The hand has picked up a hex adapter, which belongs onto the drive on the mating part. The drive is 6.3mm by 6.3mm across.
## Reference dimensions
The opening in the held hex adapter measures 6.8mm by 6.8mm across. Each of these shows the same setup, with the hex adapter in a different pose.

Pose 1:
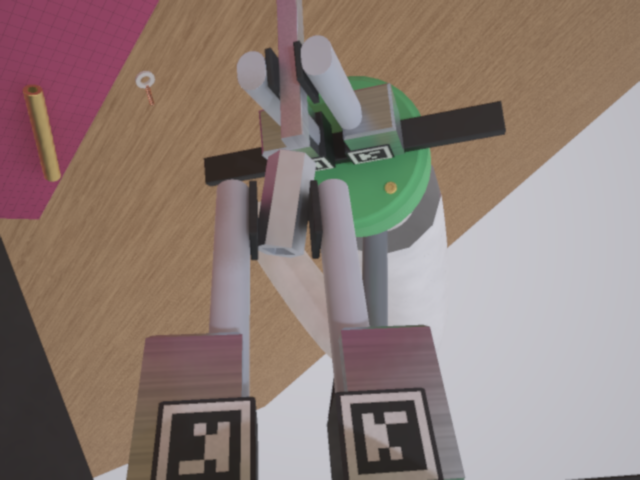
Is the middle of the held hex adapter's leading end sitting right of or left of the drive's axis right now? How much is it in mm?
1.1 mm left

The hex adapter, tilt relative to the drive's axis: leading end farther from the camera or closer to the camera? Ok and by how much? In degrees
3° closer

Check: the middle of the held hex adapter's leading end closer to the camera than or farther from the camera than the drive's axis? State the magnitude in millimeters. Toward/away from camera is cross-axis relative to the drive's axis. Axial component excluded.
1.2 mm farther

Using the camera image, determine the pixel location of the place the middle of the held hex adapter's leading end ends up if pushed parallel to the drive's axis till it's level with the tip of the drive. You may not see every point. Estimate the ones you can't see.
[291, 144]

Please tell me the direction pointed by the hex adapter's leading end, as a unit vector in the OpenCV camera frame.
[0.12, -0.96, 0.26]

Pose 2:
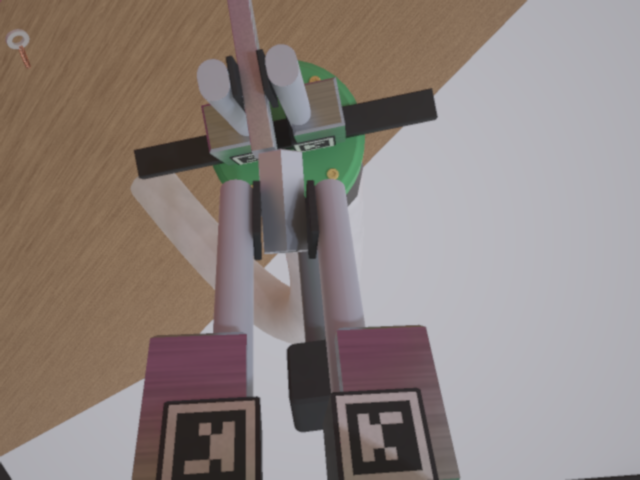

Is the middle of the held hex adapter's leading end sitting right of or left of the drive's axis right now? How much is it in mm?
3.8 mm right

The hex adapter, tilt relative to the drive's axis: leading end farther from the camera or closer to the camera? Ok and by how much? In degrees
7° closer

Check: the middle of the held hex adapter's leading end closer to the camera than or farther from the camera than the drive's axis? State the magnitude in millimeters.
2.4 mm closer

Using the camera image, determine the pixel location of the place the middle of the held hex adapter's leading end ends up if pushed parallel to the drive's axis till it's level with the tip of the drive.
[278, 147]

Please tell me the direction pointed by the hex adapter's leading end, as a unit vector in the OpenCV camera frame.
[-0.07, -1.00, 0.07]

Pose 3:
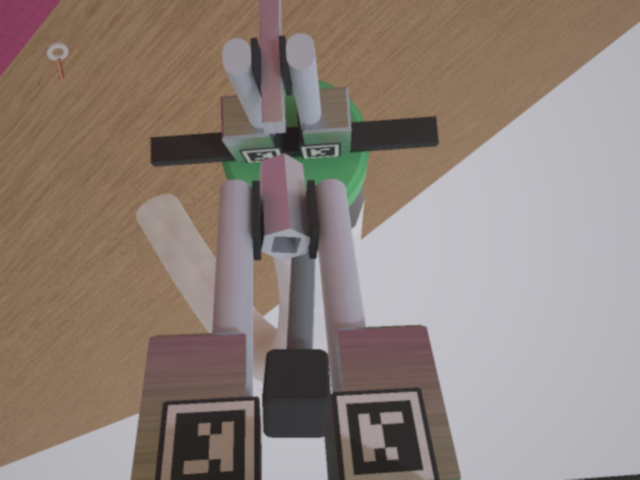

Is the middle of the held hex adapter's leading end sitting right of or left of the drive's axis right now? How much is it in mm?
1.5 mm right

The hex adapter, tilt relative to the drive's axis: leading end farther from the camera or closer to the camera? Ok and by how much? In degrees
19° farther

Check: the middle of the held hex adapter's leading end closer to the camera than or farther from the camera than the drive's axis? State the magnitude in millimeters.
3.3 mm closer

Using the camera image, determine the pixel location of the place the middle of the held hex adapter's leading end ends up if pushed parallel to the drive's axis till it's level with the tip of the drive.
[279, 121]

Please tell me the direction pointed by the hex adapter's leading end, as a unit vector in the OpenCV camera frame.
[-0.10, -0.80, 0.60]

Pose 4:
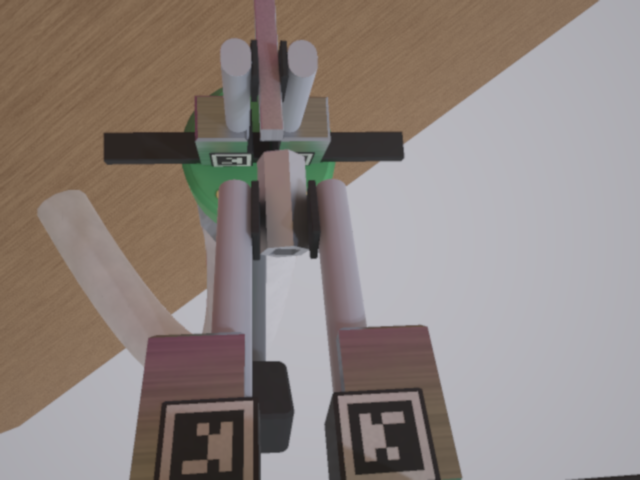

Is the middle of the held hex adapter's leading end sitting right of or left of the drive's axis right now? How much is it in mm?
2.0 mm right

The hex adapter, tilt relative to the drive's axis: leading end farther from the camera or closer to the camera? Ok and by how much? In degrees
4° closer

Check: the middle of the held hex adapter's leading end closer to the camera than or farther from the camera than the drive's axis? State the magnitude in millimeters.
3.0 mm closer

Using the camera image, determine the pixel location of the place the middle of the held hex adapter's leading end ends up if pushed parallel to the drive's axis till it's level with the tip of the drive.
[278, 129]

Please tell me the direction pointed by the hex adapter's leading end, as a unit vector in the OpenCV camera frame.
[-0.06, -0.97, 0.24]

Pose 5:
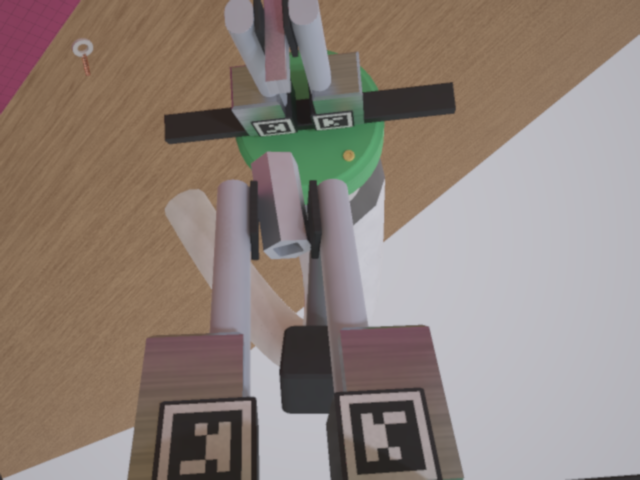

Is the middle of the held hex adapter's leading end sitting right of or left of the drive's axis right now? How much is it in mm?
1.8 mm left

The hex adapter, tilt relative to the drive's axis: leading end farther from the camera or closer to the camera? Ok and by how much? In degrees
6° farther

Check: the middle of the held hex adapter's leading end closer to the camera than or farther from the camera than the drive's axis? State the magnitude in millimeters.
0.9 mm farther

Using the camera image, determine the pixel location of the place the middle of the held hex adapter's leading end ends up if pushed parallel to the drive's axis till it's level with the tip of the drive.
[272, 89]

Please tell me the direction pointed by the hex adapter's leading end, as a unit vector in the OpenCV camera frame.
[-0.18, -0.90, 0.39]

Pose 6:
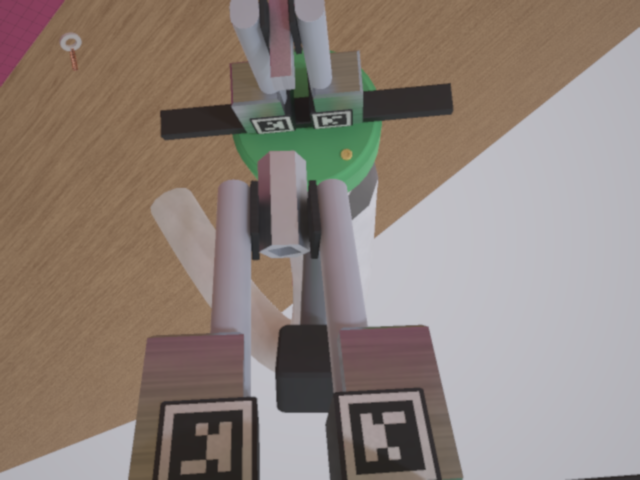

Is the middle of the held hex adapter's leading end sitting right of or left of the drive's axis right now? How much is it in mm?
1.1 mm left

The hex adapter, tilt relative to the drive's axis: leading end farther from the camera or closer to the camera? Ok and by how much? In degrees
0°

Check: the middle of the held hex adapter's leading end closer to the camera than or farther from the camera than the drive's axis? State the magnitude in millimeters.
0.8 mm farther

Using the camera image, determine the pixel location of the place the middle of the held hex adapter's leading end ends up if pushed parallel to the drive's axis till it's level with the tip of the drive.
[279, 85]

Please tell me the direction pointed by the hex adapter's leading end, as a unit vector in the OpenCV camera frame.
[-0.05, -0.95, 0.31]

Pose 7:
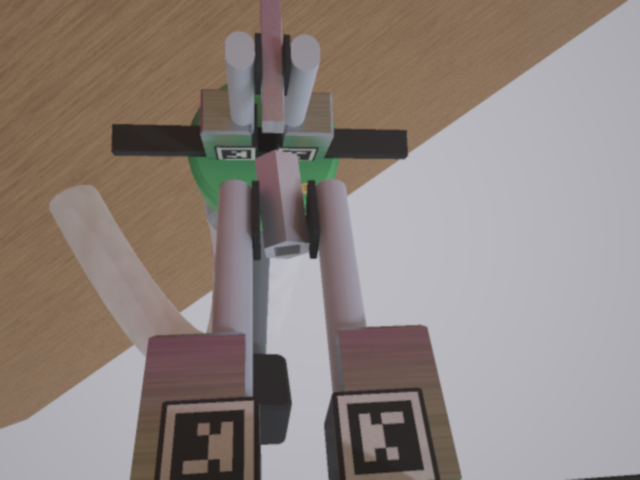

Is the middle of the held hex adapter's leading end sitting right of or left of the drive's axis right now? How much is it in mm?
0.6 mm right

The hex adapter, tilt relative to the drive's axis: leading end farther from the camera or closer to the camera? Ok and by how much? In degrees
4° farther

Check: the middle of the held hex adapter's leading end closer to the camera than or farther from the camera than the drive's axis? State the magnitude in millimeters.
3.1 mm closer

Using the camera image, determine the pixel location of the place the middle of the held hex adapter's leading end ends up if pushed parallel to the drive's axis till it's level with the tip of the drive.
[275, 121]

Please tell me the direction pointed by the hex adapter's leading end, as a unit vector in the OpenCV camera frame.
[-0.14, -0.92, 0.36]

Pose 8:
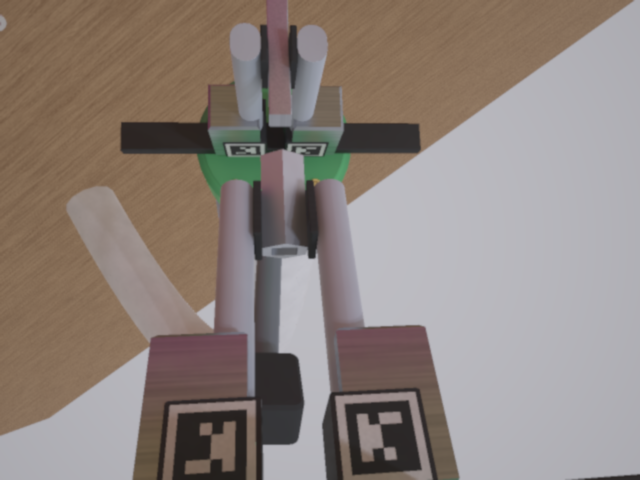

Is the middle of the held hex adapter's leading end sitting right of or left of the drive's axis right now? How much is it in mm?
0.0 mm

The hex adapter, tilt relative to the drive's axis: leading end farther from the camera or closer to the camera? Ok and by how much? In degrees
0°

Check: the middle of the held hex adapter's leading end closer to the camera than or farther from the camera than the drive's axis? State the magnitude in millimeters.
0.0 mm

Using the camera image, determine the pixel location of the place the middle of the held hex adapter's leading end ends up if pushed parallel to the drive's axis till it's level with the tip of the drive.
[280, 120]

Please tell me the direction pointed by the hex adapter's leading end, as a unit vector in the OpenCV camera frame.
[-0.05, -0.95, 0.31]
